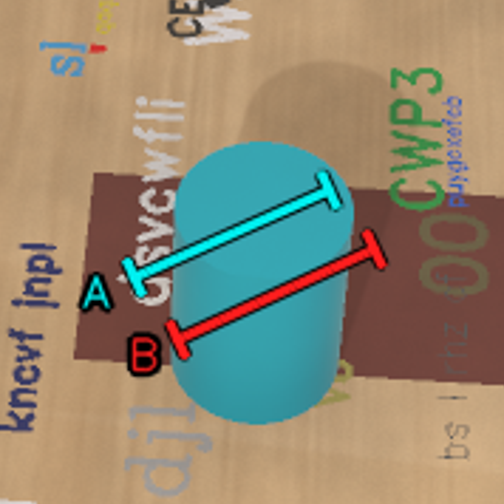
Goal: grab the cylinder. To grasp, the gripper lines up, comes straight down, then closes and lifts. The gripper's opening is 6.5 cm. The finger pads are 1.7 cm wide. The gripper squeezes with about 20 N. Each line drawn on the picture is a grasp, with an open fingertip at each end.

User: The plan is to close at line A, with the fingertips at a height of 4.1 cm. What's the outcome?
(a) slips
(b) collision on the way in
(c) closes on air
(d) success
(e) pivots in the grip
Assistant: d
